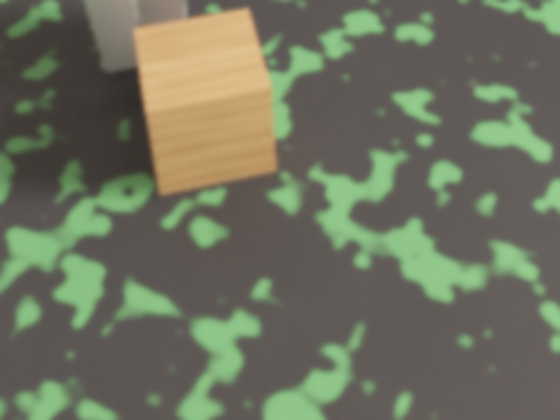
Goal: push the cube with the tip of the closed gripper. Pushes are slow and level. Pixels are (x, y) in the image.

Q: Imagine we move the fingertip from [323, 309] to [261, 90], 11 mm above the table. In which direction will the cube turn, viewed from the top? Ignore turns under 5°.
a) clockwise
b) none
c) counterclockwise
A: c
